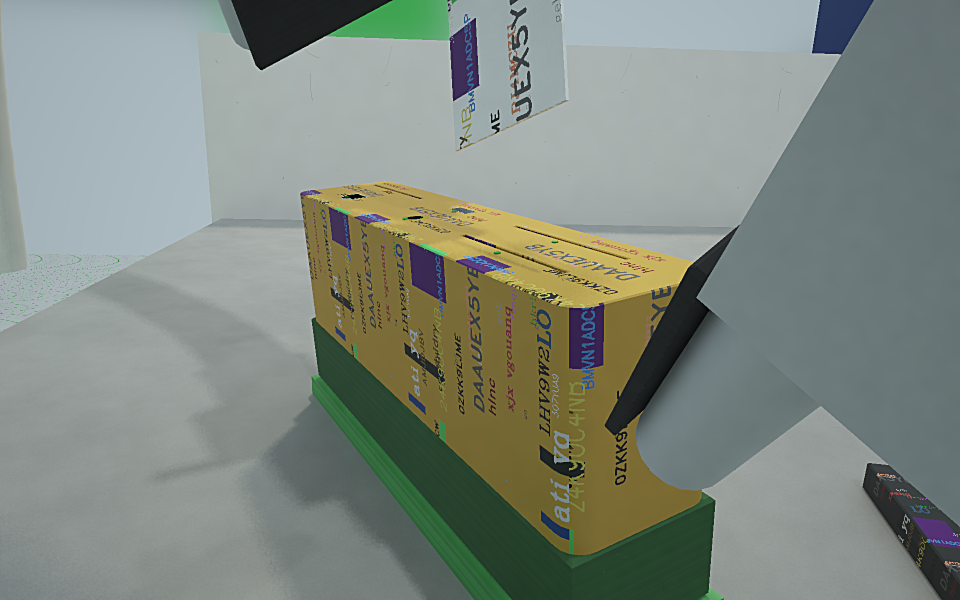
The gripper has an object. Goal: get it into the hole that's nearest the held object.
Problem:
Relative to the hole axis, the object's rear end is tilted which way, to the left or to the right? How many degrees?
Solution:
1° left
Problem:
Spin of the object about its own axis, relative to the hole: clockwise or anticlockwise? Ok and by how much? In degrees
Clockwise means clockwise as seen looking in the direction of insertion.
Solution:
1° anticlockwise
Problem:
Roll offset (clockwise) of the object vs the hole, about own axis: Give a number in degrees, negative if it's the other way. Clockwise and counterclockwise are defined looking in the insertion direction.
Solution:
-1
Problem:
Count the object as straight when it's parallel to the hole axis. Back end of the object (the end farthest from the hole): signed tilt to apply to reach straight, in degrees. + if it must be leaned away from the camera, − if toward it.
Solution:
-18°
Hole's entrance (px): [508, 251]
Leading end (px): [504, 129]
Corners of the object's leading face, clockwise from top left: [457, 150], [562, 102], [565, 102], [460, 150]
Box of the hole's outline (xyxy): [462, 235, 567, 271]
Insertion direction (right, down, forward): [0.05, 0.95, 0.31]
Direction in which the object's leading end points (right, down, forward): [0.05, 1.00, -0.01]
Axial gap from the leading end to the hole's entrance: 3.4 cm
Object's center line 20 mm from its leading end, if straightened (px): [502, 50]
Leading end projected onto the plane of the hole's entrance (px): [508, 251]
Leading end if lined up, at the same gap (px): [504, 129]
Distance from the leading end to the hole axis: 0.0 cm
